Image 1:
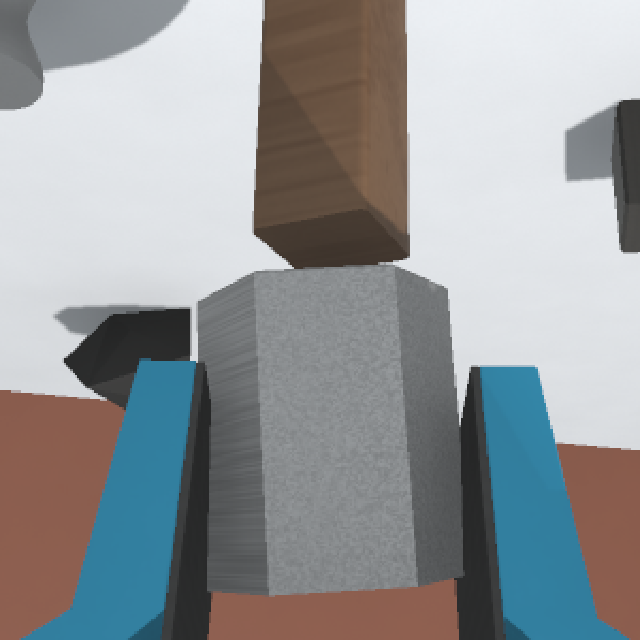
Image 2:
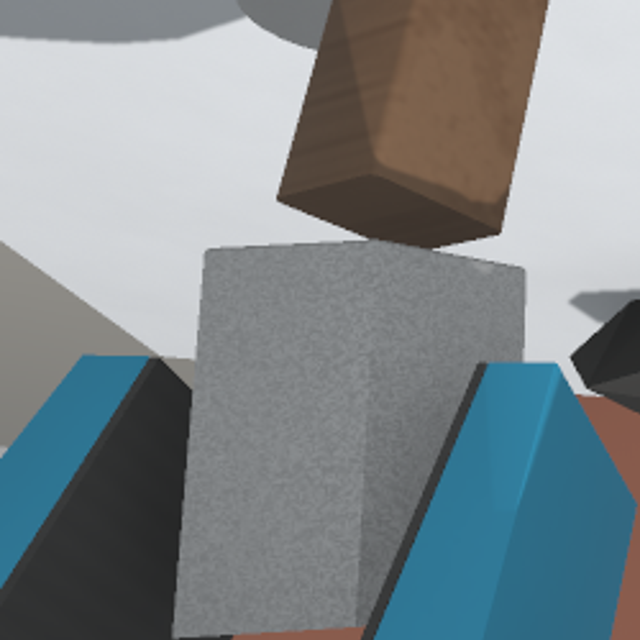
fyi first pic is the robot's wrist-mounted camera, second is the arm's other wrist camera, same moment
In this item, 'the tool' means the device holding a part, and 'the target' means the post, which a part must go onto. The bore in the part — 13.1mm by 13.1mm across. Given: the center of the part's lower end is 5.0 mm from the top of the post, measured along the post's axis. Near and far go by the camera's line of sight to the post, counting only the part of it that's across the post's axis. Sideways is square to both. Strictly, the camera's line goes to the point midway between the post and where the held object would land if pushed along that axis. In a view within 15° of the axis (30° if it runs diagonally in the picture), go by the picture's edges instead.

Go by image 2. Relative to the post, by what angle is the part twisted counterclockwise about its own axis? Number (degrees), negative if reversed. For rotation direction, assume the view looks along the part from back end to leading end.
+35
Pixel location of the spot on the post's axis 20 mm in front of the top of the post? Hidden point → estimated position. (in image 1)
[329, 433]
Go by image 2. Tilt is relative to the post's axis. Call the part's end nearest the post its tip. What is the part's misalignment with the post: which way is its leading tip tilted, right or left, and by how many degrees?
Left, 9 degrees
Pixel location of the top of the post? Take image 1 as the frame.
[332, 244]
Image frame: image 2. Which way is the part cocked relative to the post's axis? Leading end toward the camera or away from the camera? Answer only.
Toward
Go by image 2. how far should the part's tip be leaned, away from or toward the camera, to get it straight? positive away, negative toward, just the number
+6°
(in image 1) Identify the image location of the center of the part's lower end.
[322, 293]
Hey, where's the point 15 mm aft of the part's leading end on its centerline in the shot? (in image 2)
[364, 451]
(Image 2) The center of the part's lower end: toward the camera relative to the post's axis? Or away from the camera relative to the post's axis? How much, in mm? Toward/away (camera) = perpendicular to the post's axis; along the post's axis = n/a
1 mm away
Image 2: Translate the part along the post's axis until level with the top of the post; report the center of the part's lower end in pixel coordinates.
[387, 221]
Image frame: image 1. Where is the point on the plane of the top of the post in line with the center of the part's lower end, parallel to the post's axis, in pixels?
[323, 248]
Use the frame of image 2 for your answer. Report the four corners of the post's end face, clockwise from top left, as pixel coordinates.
[270, 199], [373, 172], [506, 233], [407, 254]
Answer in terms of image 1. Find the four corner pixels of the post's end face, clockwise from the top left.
[248, 230], [365, 208], [411, 258], [304, 276]
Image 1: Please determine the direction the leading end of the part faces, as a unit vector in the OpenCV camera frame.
[-0.06, -0.98, 0.19]
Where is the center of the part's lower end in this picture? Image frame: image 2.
[373, 275]
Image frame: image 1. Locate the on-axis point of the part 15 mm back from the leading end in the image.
[331, 440]
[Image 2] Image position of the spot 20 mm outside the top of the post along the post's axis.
[336, 443]
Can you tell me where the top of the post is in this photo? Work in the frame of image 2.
[391, 216]
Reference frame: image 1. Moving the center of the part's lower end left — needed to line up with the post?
No
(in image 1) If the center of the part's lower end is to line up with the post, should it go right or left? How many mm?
1 mm right
